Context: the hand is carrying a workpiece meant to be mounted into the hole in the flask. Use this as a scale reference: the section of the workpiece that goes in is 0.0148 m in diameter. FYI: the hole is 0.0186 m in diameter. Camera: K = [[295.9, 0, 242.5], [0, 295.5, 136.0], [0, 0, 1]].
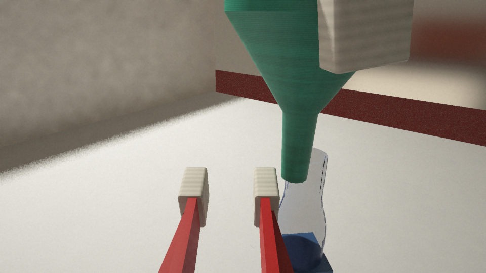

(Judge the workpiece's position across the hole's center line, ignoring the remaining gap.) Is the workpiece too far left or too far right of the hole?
left
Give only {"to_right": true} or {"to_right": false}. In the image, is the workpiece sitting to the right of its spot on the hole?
{"to_right": false}
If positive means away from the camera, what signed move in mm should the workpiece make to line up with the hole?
+28.4 mm
